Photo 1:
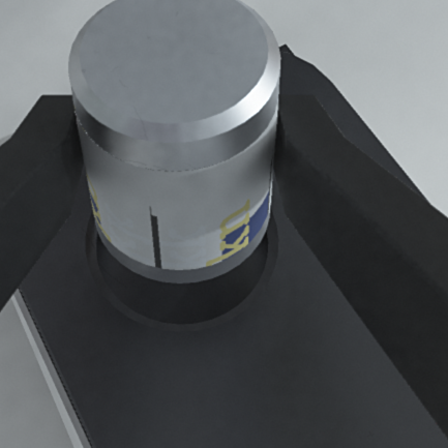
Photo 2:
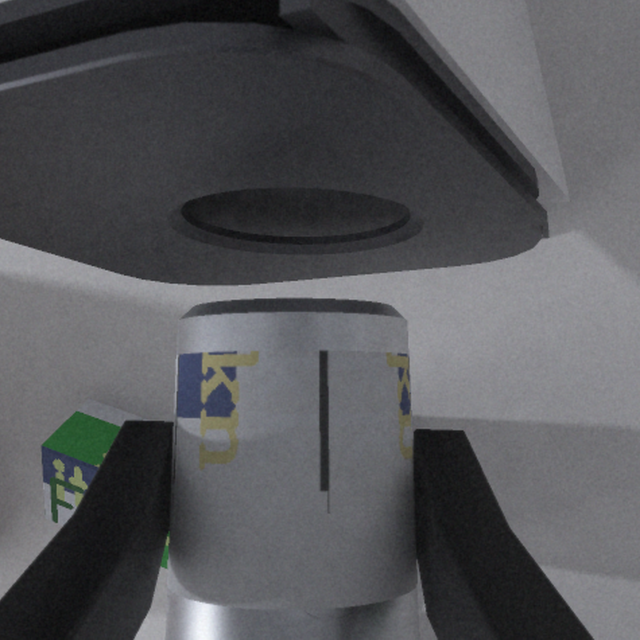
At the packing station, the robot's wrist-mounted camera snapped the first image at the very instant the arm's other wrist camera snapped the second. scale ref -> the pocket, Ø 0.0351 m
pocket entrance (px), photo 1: (181, 237)
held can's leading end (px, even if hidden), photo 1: (182, 209)
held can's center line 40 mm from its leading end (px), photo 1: (174, 70)
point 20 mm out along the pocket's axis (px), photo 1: (180, 187)
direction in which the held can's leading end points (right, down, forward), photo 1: [0.03, 0.68, 0.73]
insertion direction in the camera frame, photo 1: [0.01, 0.63, 0.78]
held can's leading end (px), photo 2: (292, 308)
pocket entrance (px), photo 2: (295, 225)
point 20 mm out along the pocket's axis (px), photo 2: (293, 359)
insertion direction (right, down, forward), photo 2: [0.02, -0.93, 0.37]
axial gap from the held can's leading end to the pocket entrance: 12.7 mm
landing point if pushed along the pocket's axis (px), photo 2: (294, 224)
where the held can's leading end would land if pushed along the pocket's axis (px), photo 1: (182, 240)

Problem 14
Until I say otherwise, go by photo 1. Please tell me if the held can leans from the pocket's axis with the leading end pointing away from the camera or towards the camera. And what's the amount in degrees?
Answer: towards, 4°

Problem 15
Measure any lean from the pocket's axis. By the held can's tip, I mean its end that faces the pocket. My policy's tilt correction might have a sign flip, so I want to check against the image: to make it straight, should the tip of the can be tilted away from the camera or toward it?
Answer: The tip should be tilted away from the camera.

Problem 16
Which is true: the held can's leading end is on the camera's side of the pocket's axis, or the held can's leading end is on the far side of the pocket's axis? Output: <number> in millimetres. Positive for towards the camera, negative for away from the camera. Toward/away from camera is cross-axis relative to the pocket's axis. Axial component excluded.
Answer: 0.5

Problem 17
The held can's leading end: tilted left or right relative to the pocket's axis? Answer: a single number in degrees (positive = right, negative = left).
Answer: 1

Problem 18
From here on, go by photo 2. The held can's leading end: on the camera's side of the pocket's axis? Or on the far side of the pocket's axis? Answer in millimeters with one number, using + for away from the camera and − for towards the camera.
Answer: -0.5

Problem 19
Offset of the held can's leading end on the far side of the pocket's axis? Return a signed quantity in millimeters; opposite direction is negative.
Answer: -0.5

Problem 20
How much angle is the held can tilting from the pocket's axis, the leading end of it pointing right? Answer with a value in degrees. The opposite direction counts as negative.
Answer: -1

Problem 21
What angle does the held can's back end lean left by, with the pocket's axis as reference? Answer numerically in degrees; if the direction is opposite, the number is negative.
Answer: -1
